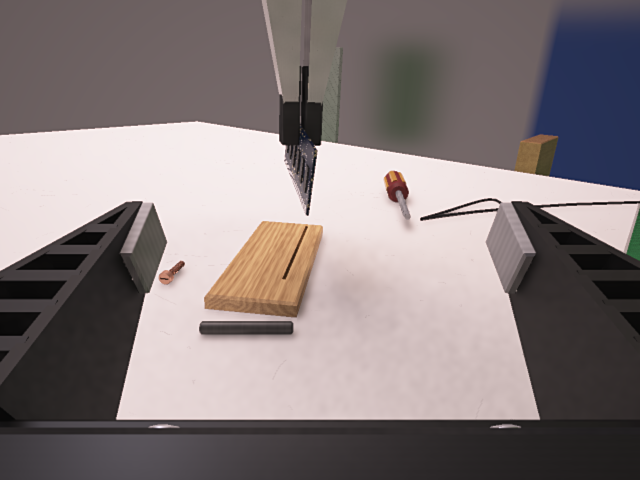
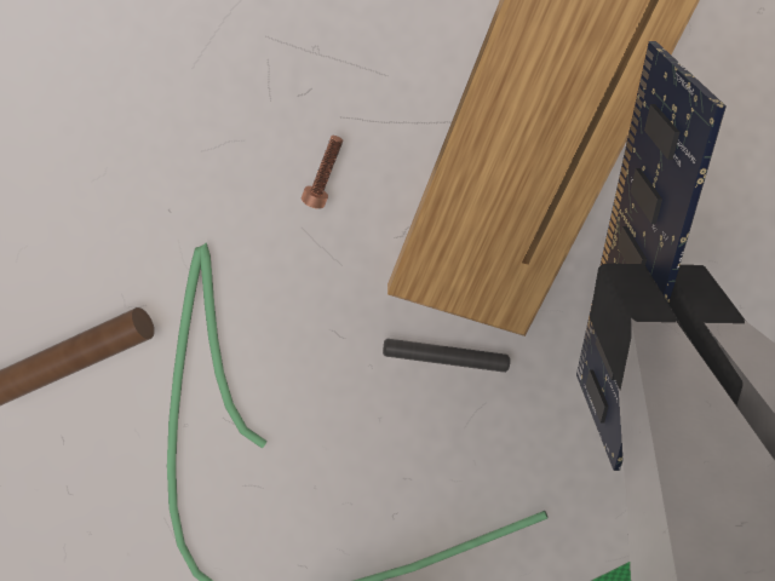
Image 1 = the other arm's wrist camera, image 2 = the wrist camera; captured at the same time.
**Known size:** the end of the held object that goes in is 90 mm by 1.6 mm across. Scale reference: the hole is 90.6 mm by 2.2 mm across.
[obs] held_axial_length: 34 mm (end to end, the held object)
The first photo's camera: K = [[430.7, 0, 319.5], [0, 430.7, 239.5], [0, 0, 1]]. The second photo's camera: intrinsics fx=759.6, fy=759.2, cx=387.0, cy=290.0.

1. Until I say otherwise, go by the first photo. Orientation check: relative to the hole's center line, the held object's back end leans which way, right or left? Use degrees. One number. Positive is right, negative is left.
5
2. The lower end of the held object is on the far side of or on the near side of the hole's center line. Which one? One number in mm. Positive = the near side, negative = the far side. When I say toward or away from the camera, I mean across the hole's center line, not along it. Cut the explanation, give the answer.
11.0
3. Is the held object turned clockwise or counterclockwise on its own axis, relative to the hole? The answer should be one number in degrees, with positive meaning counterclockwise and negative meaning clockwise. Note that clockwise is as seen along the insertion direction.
18
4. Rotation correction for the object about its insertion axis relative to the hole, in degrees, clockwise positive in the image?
+18
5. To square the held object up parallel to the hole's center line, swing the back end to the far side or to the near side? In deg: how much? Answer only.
far side, 6 degrees
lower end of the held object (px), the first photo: (294, 184)
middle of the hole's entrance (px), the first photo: (297, 248)
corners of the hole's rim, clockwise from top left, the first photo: (305, 226), (308, 227), (286, 278), (282, 277)
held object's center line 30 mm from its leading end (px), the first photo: (300, 133)
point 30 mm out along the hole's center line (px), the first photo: (298, 204)
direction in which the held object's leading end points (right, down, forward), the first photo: [-0.14, 0.89, 0.44]
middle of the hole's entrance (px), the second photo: (591, 129)
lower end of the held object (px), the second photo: (610, 232)
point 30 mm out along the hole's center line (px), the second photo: (618, 166)
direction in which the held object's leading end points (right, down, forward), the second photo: [-0.06, -0.59, 0.81]
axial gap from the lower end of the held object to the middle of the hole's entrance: 45.7 mm
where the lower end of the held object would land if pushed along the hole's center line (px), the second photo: (571, 164)
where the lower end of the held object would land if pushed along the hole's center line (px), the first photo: (293, 255)
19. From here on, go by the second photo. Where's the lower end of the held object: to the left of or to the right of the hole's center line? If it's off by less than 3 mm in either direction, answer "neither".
left
